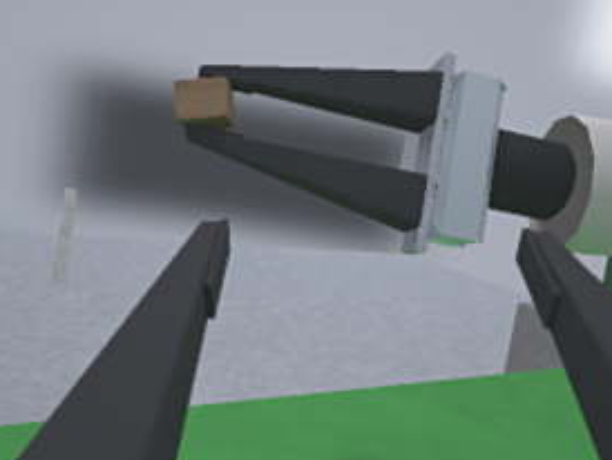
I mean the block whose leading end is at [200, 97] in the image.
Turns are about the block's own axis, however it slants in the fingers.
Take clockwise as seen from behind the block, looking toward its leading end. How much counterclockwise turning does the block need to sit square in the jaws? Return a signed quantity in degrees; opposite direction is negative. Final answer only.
13.8
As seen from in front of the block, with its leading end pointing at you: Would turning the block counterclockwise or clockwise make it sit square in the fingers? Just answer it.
Clockwise
